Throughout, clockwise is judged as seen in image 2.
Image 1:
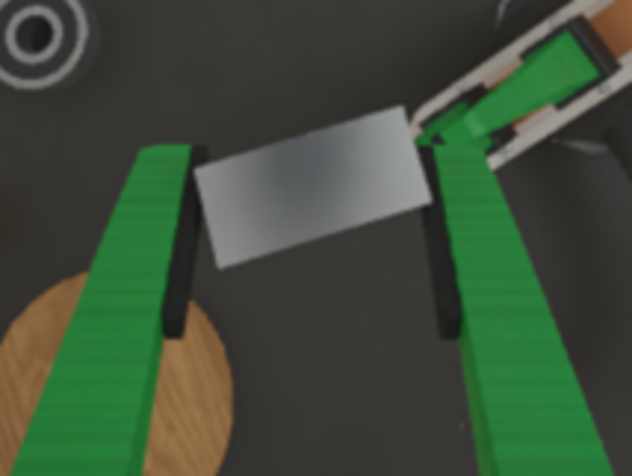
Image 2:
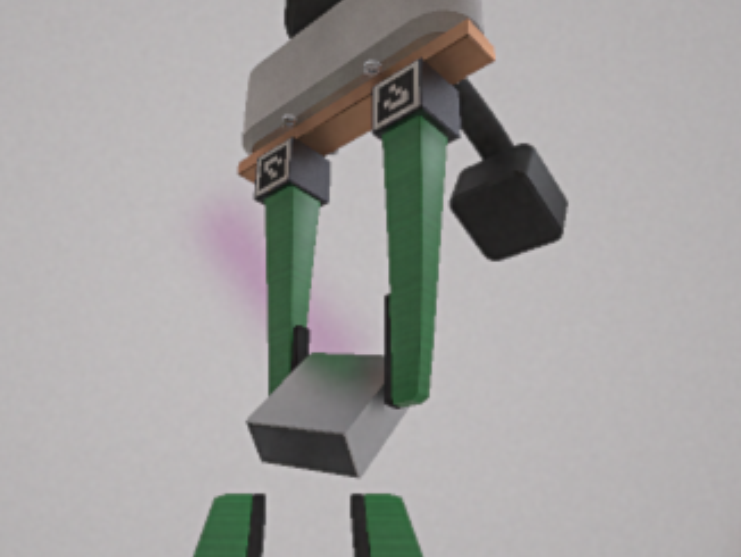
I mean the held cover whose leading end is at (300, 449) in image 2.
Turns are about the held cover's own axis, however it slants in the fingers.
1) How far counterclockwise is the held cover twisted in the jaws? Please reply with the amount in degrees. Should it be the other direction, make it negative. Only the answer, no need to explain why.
-16
